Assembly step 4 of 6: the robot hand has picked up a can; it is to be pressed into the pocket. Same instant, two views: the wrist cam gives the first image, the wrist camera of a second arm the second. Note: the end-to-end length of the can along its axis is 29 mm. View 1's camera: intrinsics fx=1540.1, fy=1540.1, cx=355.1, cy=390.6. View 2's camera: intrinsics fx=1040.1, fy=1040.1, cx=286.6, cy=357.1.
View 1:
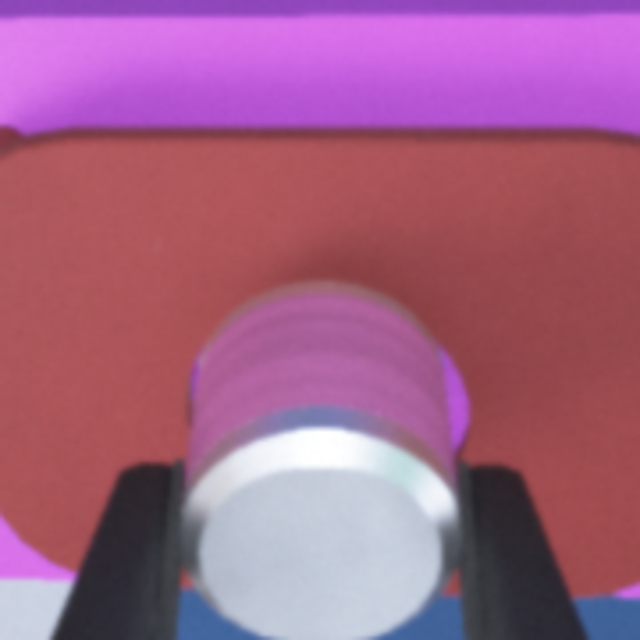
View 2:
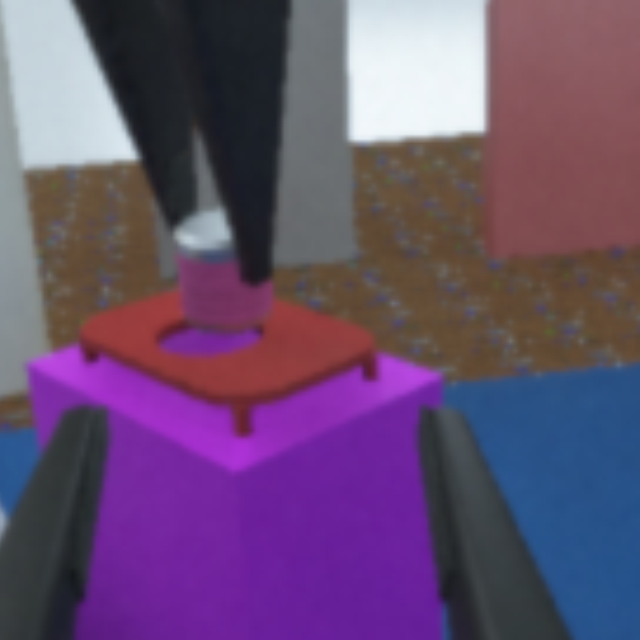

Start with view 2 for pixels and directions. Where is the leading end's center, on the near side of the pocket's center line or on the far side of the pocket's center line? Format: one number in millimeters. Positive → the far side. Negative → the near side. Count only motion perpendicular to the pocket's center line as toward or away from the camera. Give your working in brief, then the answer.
View 2: leading end at (228, 318), pocket at (209, 334)
View 1: leading end at (321, 375), pocket at (326, 417)
Let g be the gap along the axis, d the offset away from view 2's camera, and s the offset to the right in view 2
s ≈ 5.7 mm
In view 2 it looks 4.1 mm out along the axis: 0.93 g + 0.36 d = 4.1
In view 1 it looks -1.3 mm across the axis (right is positive): -0.9 d + 0.43 s = -1.3
Solving: g = 2.8 mm, d = 4.2 mm
Answer: 4.2
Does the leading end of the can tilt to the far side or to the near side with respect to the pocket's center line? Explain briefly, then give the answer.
If it were straight, the can would be seen about 70° from end-on
It's seen about 63° from end-on
Its tail end leans 70 - 63 = 7° to the near side, so its leading end points to the far side
Answer: far side
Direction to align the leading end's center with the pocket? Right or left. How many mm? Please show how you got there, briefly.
Leading end at (228, 318), pocket at (209, 334)
Gap along the axis ≈ 2.8 mm
Pushed straight in, it lands at (228, 327)
Its miss has a component of 20.2 px right
Scale that way ≈ 3.53 px/mm
Offset = 20.2 / 3.53 = 5.7 mm
Answer: 5.7 mm left
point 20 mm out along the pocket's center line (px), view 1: (305, 529)
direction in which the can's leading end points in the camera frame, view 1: [-0.02, -0.58, 0.81]
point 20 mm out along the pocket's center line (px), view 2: (203, 266)
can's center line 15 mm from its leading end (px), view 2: (224, 270)
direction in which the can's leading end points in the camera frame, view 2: [0.03, 0.87, 0.49]
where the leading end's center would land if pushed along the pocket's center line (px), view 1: (324, 361)
